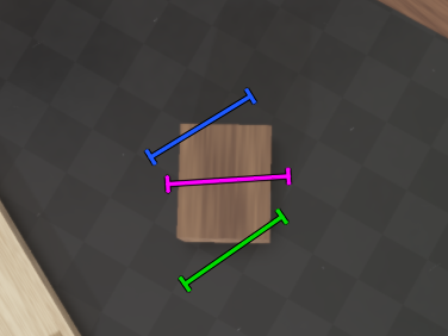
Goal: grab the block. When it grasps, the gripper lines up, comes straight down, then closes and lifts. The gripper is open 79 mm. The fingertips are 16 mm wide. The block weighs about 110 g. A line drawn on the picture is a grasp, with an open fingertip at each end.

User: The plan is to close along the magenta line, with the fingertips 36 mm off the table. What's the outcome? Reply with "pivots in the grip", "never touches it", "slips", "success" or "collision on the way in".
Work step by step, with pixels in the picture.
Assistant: Open fingertips: (167, 184) and (288, 176)
Way in: clear.
The fingers overlap it by 6 mm from their tips.
Width at the pads: 59 mm
Once gripped, the pads press on it about 5° from head-on.
Weight: about 110 g
Center of mass: (226, 185), 1 mm horizontally from the middle of where it's gripped
The pads can hold that.
Answer: success
